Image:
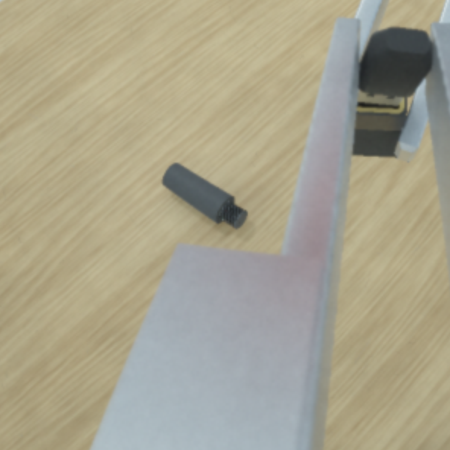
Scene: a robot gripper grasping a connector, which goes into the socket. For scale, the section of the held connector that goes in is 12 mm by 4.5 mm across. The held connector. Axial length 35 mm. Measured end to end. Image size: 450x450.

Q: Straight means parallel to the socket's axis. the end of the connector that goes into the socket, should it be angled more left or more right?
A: right

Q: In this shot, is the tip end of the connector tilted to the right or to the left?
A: It's tilted to the left.

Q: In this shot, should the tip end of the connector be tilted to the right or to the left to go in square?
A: It should be tilted to the right.
